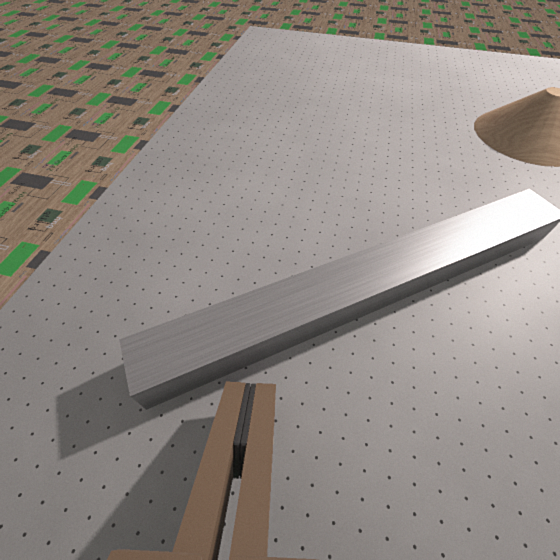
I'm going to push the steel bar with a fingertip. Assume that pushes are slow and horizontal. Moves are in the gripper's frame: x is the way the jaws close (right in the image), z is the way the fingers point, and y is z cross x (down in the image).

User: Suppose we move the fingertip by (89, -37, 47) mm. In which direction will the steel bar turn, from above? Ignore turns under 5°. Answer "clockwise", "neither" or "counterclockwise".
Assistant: neither

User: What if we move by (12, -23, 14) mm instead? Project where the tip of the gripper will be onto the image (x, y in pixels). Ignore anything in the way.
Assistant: (285, 326)
